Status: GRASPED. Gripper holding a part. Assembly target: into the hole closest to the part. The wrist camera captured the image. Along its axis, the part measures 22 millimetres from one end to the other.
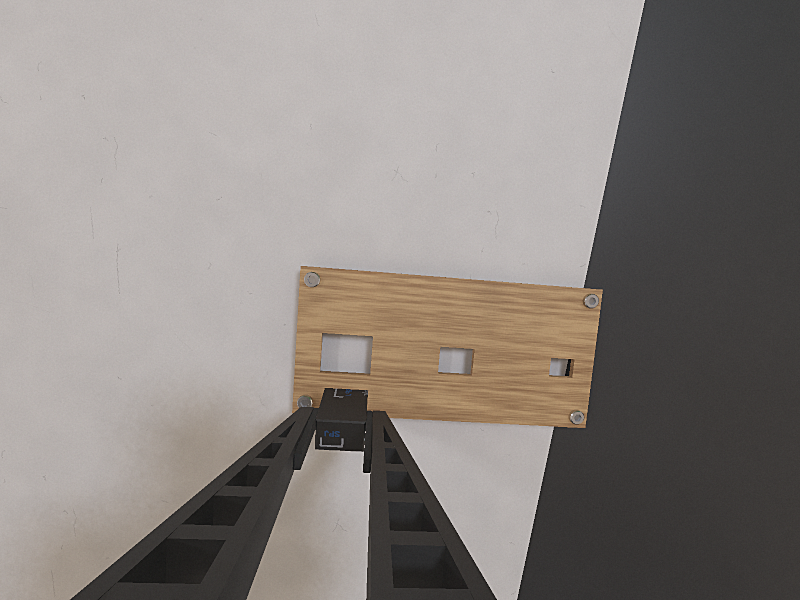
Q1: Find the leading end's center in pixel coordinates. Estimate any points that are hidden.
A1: (346, 402)

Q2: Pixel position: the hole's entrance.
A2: (346, 354)

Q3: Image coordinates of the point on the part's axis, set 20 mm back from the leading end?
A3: (340, 433)

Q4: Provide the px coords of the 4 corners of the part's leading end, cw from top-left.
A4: (326, 388), (366, 390), (365, 415), (325, 413)

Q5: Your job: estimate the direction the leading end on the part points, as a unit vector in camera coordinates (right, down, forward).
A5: [-0.04, -0.29, 0.96]

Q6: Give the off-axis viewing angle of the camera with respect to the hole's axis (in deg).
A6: 14 deg

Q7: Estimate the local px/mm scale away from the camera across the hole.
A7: 2.2

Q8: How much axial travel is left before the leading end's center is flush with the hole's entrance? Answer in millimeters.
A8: Hard to tell from nearly end-on: roughly 14 to 32 mm. A side view would help.

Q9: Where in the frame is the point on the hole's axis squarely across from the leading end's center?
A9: (342, 365)

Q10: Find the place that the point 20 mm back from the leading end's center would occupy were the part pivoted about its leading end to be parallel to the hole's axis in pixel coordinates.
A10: (341, 423)

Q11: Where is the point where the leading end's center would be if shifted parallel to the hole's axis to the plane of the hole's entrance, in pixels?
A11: (349, 386)

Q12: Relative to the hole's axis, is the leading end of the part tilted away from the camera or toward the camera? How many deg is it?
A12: toward, 11 deg

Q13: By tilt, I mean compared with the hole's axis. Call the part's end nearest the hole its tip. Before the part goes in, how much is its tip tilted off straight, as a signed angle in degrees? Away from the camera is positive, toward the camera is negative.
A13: -11°

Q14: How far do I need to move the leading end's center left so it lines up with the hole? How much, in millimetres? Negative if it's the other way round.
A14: 5

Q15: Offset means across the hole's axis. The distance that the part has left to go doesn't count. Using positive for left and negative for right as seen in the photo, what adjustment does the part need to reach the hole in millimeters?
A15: +5 mm

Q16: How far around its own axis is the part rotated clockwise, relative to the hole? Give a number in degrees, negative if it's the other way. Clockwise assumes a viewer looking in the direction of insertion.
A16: 0

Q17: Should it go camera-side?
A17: Yes.

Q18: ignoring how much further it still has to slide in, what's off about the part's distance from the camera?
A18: it's too far
